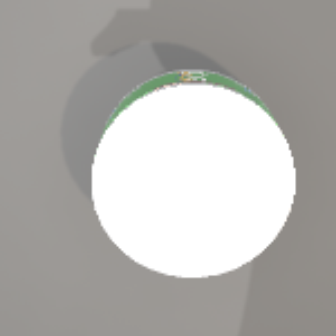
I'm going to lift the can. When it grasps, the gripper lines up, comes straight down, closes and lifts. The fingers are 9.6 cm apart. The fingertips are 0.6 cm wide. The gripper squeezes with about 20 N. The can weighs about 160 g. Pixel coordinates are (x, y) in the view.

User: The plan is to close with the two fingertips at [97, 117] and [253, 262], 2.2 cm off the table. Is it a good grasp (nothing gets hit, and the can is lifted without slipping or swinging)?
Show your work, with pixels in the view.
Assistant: Way in: clear.
The fingers overlap it by 1.3 cm from their tips.
Width at the pads: 8.3 cm
Once gripped, the pads press on it about 5° from head-on.
Weight: about 160 g
Center of mass: [192, 172], 1.0 cm horizontally from the middle of where it's gripped
The pads can hold that.
Answer: Yes.
